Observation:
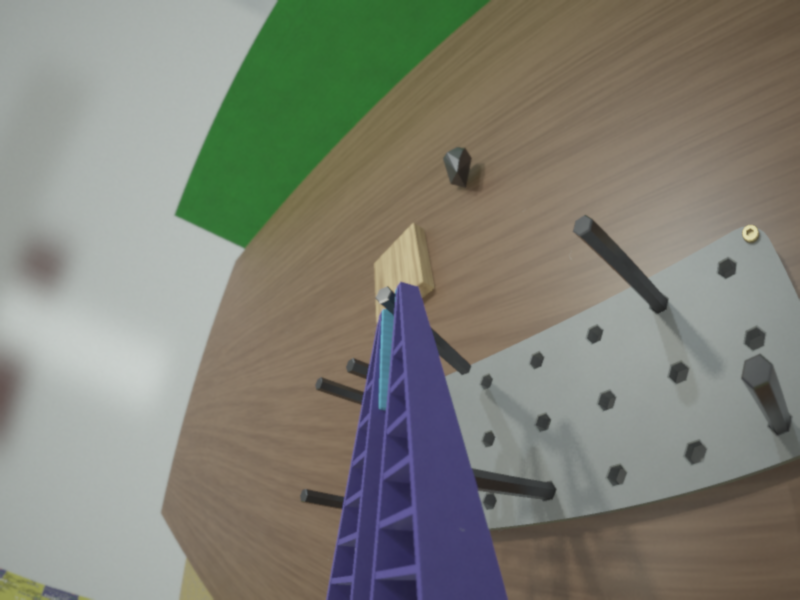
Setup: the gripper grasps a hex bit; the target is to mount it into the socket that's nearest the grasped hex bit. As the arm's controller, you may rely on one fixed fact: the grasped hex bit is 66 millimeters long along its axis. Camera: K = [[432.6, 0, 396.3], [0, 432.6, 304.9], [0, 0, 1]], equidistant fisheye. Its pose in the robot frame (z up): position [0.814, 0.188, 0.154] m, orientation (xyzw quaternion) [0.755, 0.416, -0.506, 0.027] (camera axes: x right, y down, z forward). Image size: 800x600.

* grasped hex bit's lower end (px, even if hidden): [465, 368]
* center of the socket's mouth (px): [486, 381]
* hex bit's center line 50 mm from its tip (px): [407, 316]
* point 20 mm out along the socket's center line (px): [456, 369]
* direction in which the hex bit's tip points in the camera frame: [0.55, 0.50, 0.67]
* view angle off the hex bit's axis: 35°
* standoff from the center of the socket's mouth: 13.7 mm
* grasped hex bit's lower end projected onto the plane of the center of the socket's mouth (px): [484, 377]

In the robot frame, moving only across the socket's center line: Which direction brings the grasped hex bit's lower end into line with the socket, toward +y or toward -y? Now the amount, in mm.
-y, 0.3 mm

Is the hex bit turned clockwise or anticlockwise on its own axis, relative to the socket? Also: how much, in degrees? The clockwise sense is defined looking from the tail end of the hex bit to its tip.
anticlockwise, 6°

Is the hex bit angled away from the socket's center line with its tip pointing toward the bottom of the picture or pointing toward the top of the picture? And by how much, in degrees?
down, 11°

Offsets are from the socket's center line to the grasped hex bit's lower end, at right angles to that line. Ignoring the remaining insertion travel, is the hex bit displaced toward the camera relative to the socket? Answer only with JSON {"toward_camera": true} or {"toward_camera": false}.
{"toward_camera": false}

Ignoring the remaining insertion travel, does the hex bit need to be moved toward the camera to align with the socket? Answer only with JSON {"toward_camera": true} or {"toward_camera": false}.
{"toward_camera": true}

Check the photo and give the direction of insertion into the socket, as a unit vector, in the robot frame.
[0.00, 0.00, -1.00]

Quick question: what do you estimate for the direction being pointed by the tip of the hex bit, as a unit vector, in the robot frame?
[-0.10, -0.31, -0.95]

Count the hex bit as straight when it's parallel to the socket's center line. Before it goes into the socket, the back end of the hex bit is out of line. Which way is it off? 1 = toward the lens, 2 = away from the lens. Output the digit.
1

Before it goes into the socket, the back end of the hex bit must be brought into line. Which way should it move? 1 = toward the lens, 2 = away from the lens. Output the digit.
2
